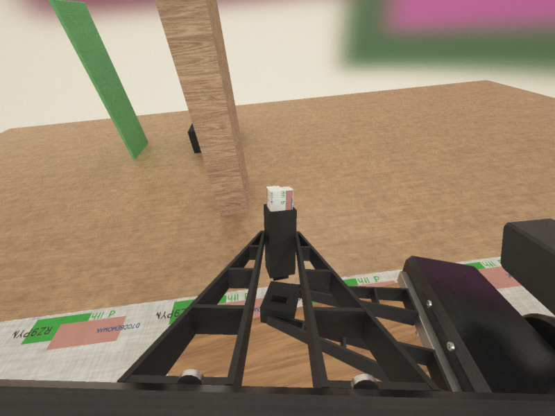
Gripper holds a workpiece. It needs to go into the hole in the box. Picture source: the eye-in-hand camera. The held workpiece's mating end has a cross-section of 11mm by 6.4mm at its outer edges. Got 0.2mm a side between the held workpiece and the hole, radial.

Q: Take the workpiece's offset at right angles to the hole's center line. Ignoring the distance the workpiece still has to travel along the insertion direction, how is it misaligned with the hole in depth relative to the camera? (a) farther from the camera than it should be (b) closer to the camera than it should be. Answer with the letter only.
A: a

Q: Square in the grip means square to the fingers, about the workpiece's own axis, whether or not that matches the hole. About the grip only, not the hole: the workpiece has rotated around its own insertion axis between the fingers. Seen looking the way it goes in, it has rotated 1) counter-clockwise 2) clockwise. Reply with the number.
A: 1

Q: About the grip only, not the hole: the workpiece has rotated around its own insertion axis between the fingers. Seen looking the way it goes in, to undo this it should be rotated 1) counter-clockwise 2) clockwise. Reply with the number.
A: 2

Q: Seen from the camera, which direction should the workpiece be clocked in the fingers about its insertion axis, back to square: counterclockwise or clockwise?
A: clockwise

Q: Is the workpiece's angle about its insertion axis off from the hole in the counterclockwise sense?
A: Yes.

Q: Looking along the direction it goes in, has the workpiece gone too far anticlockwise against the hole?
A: Yes
